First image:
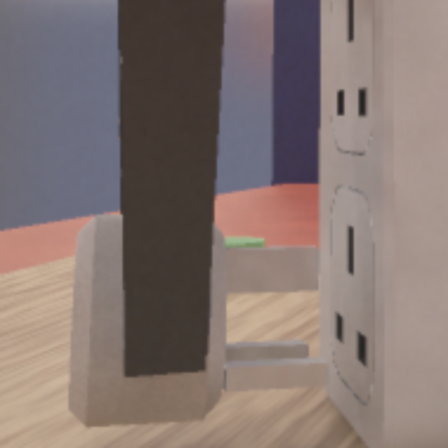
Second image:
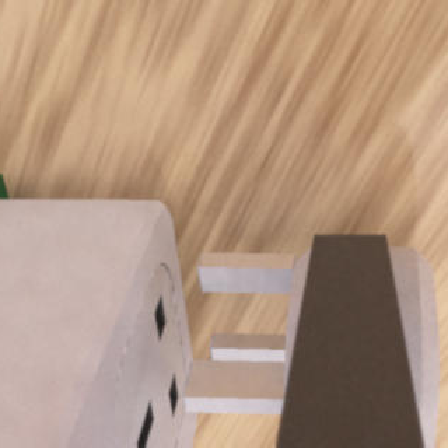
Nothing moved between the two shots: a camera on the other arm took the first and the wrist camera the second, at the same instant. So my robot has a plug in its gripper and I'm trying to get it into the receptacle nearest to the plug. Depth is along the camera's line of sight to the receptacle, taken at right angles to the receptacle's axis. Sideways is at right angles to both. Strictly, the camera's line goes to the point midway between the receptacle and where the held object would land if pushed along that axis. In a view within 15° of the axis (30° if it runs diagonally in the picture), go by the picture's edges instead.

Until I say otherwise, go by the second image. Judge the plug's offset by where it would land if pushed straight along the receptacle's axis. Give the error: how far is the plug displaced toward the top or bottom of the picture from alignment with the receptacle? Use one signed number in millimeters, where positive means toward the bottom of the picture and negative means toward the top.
-8.1 mm

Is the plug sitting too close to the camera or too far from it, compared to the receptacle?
Too close

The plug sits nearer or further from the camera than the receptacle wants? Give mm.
Nearer, 6.3 mm.
